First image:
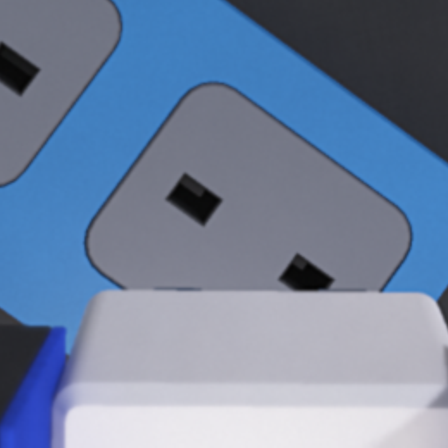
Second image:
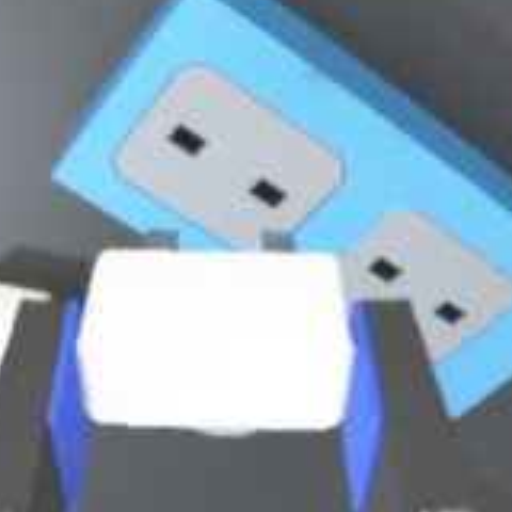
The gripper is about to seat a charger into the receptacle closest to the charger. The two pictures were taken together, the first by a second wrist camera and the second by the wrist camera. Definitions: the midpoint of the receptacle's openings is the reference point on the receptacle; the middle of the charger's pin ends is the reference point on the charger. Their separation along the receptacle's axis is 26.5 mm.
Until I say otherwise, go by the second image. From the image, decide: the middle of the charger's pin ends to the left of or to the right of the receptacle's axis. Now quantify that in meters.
0.001 m right

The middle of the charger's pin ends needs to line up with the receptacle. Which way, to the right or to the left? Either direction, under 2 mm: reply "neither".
neither

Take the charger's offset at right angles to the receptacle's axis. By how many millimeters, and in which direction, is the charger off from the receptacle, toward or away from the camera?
1 mm toward the camera

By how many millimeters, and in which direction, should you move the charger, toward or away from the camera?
1 mm away from the camera

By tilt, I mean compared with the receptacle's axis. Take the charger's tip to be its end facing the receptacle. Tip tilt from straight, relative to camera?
5° away from the camera.

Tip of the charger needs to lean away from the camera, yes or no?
No

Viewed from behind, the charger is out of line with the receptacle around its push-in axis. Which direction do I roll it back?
Clockwise

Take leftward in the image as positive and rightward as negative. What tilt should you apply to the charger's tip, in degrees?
-3°

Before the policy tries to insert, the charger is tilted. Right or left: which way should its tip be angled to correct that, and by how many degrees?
Right, 3 degrees

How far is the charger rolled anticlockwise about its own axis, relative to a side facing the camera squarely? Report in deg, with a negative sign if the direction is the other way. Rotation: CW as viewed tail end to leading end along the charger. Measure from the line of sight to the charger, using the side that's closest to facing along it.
2
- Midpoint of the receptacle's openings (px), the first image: (250, 239)
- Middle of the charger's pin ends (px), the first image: (260, 301)
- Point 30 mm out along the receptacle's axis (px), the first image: (267, 303)
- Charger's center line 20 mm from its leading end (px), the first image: (262, 372)
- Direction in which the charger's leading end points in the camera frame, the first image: [-0.03, -0.09, 1.00]
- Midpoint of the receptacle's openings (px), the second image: (228, 167)
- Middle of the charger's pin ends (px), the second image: (220, 237)
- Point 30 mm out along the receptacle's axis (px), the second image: (215, 252)
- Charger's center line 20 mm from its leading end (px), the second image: (217, 300)
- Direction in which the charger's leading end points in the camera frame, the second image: [0.03, -0.48, 0.88]
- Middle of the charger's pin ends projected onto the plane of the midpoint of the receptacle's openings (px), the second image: (231, 164)
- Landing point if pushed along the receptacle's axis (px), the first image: (246, 245)

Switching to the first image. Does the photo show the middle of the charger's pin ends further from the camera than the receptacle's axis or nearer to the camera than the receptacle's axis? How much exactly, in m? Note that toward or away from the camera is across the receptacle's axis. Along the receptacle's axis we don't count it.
0.001 m further
